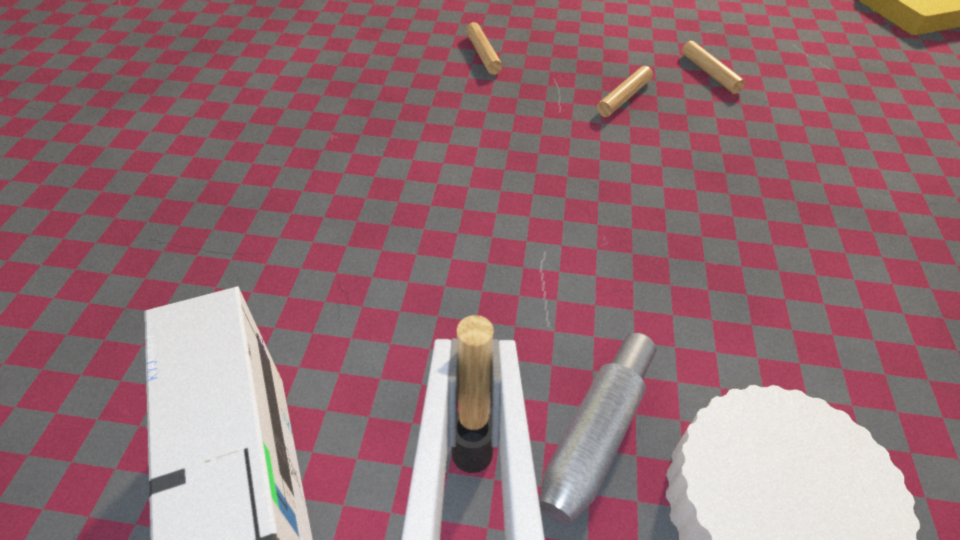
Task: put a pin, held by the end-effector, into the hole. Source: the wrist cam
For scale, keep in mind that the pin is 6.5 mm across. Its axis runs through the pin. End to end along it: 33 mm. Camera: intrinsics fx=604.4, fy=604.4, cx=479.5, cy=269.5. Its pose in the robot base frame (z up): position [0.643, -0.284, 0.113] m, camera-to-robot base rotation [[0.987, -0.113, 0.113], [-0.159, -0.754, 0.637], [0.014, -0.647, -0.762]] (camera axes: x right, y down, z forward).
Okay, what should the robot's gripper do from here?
It's lined up and straight, so push it straight in.
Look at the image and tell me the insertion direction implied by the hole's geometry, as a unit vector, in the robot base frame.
[0.00, 0.00, -1.00]
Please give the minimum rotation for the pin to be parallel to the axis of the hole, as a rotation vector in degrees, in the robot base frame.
[0, 0, 0]
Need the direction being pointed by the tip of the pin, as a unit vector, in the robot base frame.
[0.00, 0.00, -1.00]
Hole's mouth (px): [472, 427]
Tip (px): [473, 415]
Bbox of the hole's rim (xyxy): [456, 412, 488, 442]
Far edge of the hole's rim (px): [472, 412]
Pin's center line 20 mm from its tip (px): [474, 368]
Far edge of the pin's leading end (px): [473, 402]
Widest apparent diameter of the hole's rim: 32 px
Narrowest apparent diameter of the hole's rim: 29 px
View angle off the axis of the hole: 25.8 degrees
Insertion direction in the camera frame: [-0.01, 0.65, 0.76]
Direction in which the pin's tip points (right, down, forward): [-0.02, 0.65, 0.76]
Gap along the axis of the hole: 0.5 cm
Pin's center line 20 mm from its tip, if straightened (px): [474, 368]
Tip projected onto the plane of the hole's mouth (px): [473, 427]
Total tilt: 0.1 degrees
